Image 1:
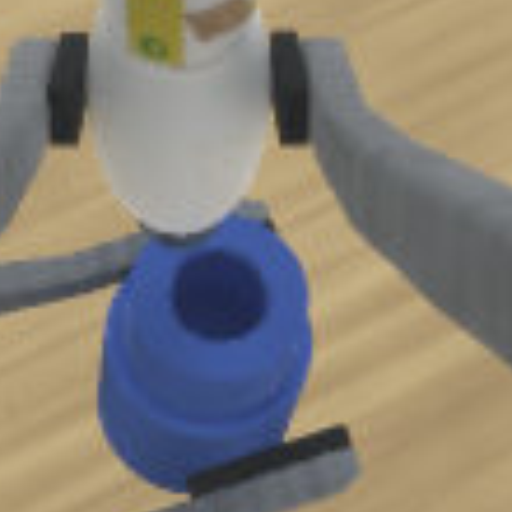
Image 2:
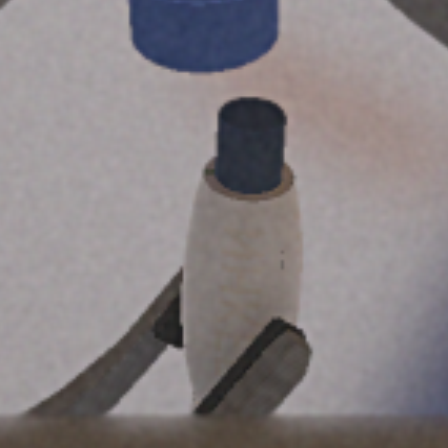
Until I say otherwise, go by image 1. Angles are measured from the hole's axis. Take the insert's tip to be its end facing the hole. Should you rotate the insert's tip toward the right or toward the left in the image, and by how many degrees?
Toward the left, 3°

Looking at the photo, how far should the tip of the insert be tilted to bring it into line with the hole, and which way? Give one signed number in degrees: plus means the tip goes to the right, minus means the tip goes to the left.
-3°

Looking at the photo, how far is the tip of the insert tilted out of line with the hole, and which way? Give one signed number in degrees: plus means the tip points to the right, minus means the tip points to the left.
3°

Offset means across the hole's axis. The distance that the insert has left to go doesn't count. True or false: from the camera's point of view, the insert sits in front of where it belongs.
False

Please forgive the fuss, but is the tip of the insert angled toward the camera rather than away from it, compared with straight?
No

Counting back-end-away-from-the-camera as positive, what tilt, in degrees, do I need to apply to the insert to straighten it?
7 degrees

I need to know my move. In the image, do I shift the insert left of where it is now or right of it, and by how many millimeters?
Right of it, 4 mm

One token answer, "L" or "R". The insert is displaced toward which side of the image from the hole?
L

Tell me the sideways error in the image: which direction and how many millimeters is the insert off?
Left, 4 mm
